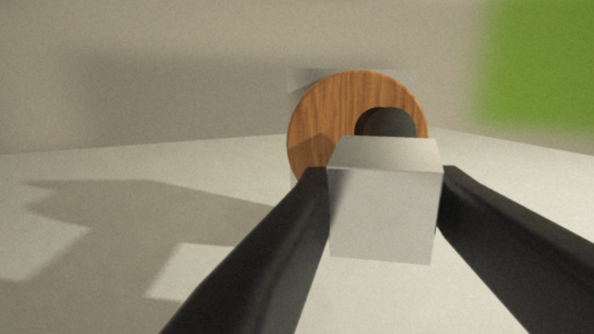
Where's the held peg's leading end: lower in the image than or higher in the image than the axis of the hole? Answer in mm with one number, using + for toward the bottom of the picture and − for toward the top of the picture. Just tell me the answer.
-2.0
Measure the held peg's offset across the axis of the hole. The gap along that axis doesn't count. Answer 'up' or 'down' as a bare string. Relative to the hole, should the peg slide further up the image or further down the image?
down
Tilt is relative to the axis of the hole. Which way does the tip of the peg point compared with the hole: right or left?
Right
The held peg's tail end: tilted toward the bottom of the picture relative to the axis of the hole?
Yes
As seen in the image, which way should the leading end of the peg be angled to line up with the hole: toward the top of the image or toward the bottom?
bottom
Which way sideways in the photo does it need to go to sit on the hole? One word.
left
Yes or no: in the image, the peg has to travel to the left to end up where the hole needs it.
Yes
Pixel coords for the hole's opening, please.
(378, 131)
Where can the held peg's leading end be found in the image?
(389, 132)
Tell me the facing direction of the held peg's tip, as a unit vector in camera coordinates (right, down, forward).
[0.16, -0.45, 0.88]
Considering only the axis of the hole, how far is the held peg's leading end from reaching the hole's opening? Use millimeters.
Hard to tell from nearly end-on: roughly 5 to 28 mm. A side view would help.
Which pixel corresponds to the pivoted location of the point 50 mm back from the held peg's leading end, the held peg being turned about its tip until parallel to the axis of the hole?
(413, 149)
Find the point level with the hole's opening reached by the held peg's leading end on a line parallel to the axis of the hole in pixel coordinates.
(385, 128)
